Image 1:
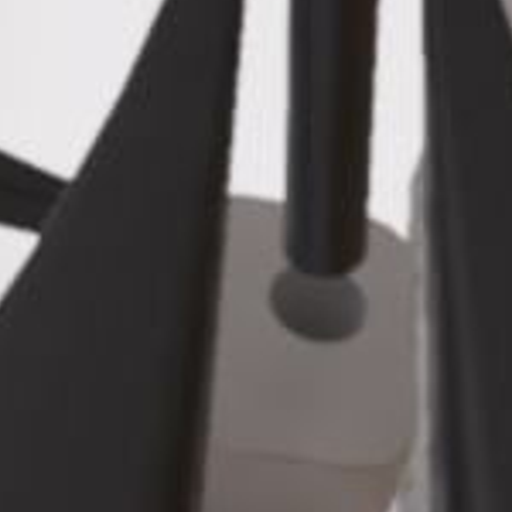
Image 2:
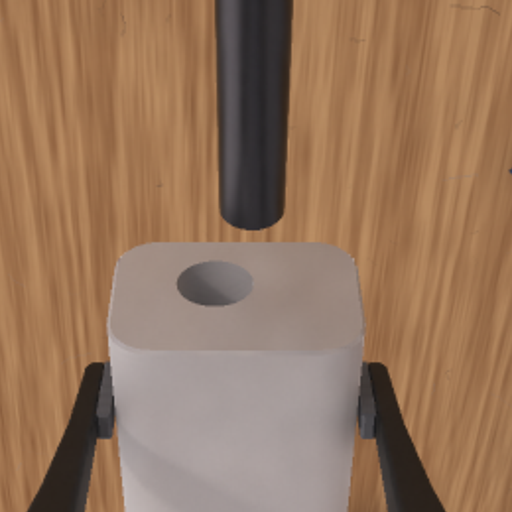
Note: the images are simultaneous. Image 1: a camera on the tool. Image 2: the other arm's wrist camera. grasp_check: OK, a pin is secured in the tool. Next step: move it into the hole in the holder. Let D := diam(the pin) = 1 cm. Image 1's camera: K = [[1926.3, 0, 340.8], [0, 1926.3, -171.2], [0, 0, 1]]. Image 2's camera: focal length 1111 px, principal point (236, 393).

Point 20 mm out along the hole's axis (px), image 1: (354, 187)
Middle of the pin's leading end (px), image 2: (251, 213)
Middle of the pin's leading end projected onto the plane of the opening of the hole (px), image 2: (251, 291)
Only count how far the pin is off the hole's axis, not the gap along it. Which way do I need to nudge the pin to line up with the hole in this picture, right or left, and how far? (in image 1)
Right, 0.9 mm
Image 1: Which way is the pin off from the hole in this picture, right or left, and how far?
Left, 0.9 mm
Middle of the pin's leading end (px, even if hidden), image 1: (325, 254)
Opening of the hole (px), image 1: (318, 302)
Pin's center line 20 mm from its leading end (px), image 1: (329, 125)
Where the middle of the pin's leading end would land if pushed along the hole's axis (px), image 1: (299, 336)
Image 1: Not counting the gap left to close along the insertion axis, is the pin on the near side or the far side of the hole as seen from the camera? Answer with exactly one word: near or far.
near
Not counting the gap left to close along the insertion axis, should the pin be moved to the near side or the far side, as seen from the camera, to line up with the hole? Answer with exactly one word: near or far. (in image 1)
far
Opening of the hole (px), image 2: (215, 283)
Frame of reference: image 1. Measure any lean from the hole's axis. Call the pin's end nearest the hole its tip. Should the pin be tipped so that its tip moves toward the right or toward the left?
Its tip should move toward the left.
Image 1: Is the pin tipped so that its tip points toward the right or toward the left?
Its tip points toward the right.
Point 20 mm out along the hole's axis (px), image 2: (213, 174)
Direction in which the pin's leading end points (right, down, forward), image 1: [-0.03, 0.83, 0.56]
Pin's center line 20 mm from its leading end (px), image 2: (253, 105)
